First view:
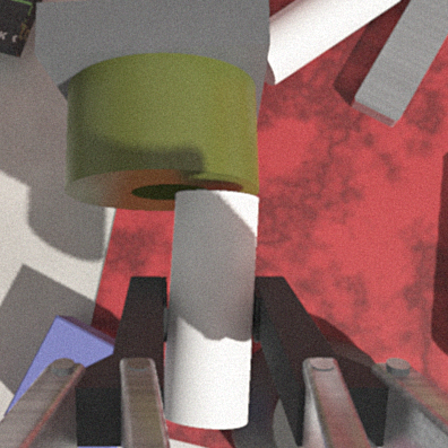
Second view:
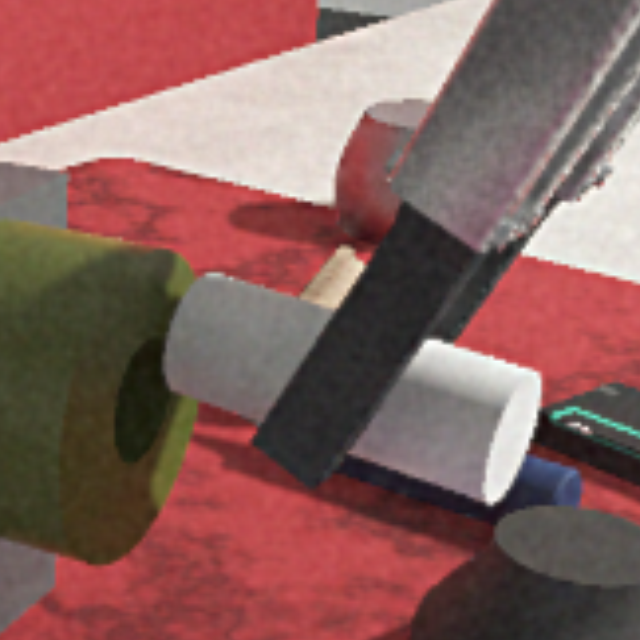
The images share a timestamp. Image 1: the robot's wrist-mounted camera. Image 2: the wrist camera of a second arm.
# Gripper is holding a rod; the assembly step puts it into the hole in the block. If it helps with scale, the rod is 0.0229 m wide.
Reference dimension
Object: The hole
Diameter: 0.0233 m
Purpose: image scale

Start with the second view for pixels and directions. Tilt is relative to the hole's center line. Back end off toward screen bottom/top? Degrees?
Toward screen bottom, 6°
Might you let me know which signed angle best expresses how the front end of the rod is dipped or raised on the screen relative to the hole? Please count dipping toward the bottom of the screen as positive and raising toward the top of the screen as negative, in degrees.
-6°
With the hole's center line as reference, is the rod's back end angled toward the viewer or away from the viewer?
toward
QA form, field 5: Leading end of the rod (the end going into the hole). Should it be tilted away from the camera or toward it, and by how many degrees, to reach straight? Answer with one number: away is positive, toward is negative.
-2°
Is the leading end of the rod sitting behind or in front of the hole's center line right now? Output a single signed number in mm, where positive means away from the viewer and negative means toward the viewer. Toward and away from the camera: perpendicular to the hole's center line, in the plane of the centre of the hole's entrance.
9
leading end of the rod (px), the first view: x=216, y=196
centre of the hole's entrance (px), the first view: x=170, y=192
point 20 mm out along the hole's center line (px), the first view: x=170, y=259
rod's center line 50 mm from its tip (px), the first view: x=206, y=379
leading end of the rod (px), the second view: x=196, y=332
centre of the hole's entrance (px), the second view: x=143, y=400
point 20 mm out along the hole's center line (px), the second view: x=247, y=425
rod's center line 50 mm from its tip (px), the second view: x=456, y=418
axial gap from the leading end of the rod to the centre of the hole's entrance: 3 mm
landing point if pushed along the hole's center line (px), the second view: x=179, y=328
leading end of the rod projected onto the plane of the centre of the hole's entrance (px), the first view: x=216, y=184
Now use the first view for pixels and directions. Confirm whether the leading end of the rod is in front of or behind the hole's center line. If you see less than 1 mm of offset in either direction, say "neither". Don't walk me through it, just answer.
in front
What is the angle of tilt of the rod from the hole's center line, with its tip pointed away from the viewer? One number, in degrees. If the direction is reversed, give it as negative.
-4
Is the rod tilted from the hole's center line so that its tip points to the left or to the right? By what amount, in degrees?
right, 4°
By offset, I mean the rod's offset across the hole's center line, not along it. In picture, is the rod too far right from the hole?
Yes
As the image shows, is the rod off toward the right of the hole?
Yes
